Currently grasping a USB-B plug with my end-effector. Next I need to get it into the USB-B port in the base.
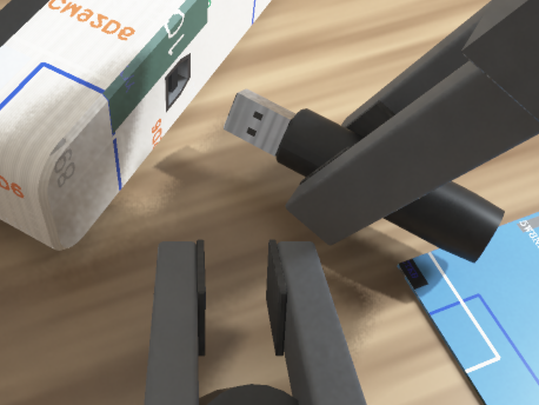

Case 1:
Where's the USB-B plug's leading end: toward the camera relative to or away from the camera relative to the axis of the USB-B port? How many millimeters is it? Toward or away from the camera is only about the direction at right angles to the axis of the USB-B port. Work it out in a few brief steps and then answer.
Leading end at (236, 106), USB-B port at (178, 80)
Gap along the axis ≈ 13.6 mm
Pushed straight in, it lands at (177, 80)
Its miss has a component of 0.2 px toward the camera
Scale that way ≈ 1.79 px/mm
Offset = 0.2 / 1.79 = 0.1 mm
Answer: Toward, 0.1 mm
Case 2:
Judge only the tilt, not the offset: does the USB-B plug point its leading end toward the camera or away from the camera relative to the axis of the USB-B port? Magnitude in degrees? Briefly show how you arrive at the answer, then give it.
If it were straight, the USB-B plug would be seen about 74° from end-on
It's seen about 74° from end-on
Its back end leans 74 - 74 = 0°
Answer: 0°
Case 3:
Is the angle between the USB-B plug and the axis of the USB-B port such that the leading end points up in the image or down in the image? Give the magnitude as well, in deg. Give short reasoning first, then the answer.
Leading end at (236, 106)
50 mm back along its center line: (475, 230)
If it were straight, that would be at (482, 217)
The difference has a component of 14.6 px down in the image
At about 5.66 px/mm, that's 14.6 / 5.66 = 2.6 mm
Its back end leans asin(2.6 / 50) = 3° that way, so its leading end points up in the image
Answer: Up, 3°
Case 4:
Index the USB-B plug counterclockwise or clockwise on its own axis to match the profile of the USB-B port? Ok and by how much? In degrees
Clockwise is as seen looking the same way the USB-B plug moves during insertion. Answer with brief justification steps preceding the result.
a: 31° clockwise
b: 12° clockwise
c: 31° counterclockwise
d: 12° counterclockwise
Across its leading end, its midline runs from (229, 124) to (243, 88)
Matched to the USB-B port, that would run from (235, 119) to (238, 93)
So it's rolled about 31° clockwise
Answer: c
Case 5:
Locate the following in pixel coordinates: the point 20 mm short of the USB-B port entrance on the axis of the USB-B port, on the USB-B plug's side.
(265, 119)
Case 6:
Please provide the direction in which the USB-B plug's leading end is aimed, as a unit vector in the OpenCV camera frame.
[-0.84, -0.48, 0.27]
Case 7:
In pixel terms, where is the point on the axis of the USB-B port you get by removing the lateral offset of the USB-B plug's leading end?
(237, 106)
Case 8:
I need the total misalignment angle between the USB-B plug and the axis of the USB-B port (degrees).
3°
